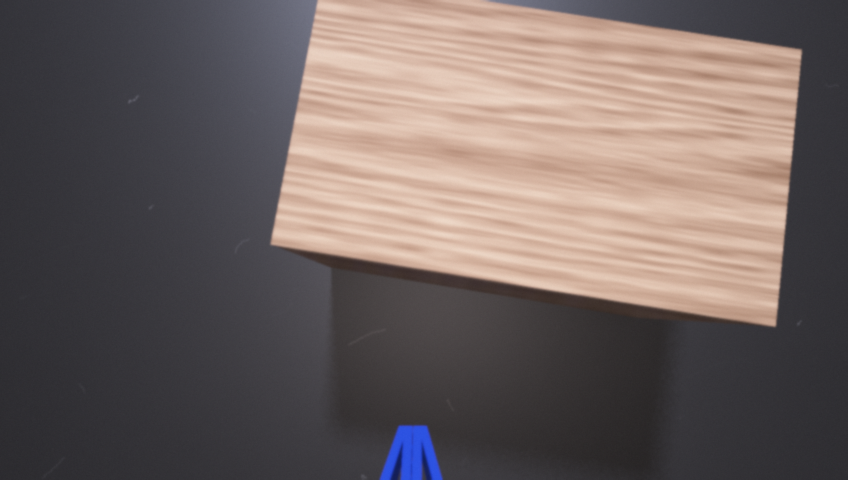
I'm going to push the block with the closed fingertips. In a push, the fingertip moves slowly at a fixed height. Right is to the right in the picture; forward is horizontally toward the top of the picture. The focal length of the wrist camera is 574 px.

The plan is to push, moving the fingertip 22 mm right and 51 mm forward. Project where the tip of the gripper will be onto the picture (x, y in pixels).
(500, 225)

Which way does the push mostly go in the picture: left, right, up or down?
up

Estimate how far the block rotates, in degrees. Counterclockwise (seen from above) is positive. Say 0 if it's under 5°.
0
